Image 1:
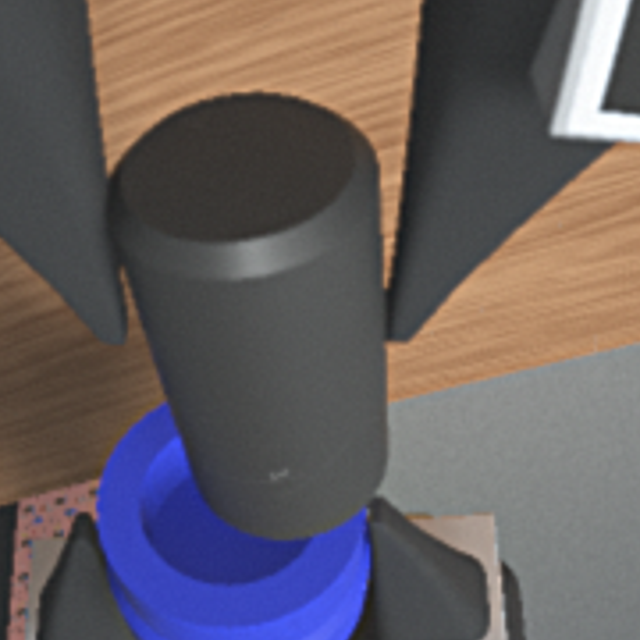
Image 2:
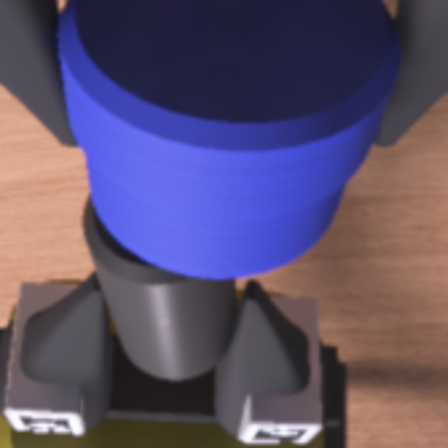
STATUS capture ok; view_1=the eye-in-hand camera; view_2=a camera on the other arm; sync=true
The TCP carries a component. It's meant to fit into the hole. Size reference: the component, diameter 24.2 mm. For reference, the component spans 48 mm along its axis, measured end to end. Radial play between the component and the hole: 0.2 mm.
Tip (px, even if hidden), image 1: (290, 460)
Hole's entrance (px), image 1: (230, 499)
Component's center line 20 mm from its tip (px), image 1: (273, 360)
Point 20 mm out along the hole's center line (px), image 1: (218, 422)
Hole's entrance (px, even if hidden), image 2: (216, 167)
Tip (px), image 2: (158, 207)
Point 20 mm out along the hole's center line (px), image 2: (208, 244)
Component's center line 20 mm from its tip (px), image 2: (167, 267)
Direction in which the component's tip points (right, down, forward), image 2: [0.00, -0.43, -0.90]
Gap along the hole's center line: 10.4 mm
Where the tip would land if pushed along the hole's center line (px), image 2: (158, 165)
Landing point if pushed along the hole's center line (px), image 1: (291, 498)
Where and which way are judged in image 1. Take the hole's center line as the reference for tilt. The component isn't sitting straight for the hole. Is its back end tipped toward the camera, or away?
Away
